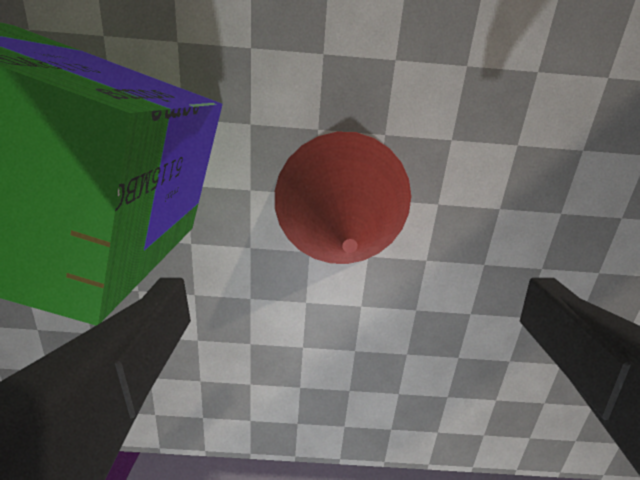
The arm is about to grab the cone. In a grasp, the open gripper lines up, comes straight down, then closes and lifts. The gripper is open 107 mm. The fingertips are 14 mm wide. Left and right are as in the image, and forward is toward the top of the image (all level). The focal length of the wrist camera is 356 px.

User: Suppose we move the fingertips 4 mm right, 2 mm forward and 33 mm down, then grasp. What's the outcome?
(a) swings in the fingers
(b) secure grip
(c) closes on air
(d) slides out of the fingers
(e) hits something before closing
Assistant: c
